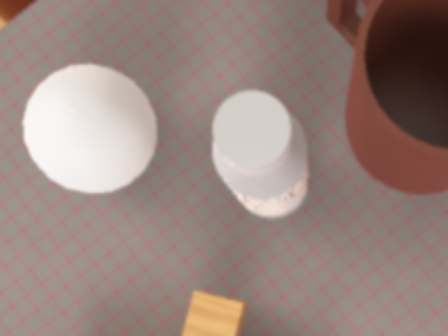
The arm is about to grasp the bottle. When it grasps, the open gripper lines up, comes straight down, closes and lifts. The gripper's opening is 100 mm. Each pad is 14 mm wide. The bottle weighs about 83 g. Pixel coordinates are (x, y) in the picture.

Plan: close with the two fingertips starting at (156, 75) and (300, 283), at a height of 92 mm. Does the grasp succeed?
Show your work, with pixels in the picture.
Way in: clear.
The fingers overlap it by 23 mm from their tips.
They only catch its edge, so the first finger pushes it aside.
Answer: No.
